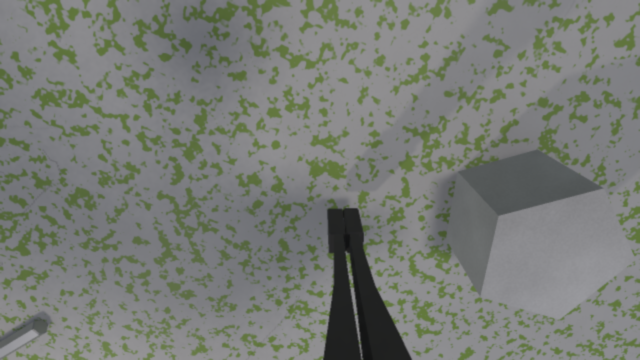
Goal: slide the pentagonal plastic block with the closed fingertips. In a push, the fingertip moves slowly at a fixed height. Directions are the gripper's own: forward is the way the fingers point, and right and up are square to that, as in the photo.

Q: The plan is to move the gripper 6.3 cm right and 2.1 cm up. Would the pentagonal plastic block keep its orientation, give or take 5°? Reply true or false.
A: false
